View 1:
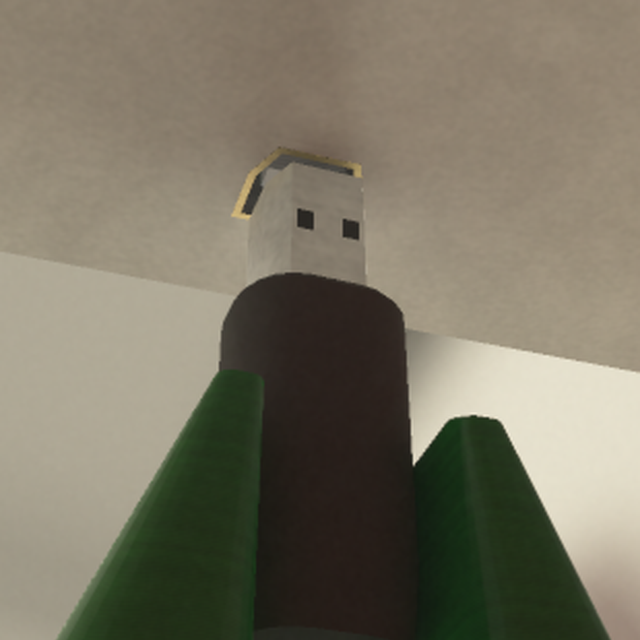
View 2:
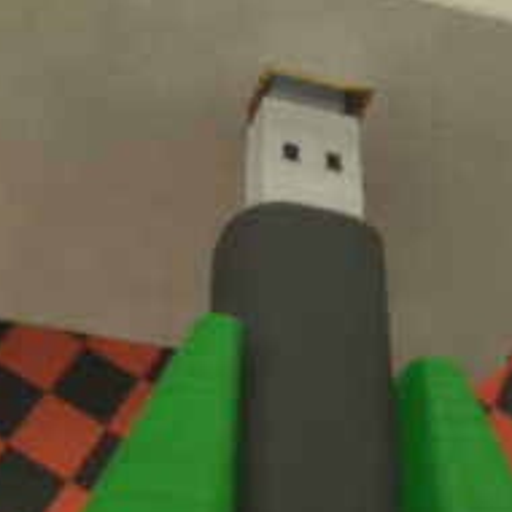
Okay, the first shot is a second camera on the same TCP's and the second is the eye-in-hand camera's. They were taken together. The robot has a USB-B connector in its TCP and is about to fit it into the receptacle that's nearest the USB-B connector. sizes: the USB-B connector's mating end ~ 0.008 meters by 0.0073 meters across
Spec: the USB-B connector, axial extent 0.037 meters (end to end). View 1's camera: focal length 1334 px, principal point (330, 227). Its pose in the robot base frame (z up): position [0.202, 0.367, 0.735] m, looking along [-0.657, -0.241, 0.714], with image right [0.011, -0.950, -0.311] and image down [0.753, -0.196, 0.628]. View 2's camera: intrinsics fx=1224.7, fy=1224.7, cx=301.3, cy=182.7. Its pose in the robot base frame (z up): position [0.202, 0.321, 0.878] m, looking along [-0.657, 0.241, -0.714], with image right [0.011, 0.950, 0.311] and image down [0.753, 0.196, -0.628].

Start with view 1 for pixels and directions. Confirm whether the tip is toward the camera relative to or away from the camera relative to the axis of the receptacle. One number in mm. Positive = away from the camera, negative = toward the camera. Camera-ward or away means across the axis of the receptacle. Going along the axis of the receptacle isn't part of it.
-1
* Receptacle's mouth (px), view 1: (303, 192)
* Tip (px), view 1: (312, 198)
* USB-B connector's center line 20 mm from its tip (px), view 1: (312, 416)
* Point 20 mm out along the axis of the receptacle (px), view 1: (302, 405)
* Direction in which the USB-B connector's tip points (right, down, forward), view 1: [-0.01, -0.75, 0.66]
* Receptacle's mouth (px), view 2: (304, 113)
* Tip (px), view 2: (296, 134)
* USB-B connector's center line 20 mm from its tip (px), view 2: (298, 336)
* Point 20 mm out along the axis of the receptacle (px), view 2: (307, 311)
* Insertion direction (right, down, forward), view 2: [-0.01, -0.75, 0.66]
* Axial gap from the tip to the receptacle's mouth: 2 mm
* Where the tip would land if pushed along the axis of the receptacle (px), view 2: (296, 121)
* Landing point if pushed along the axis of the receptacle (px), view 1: (312, 184)
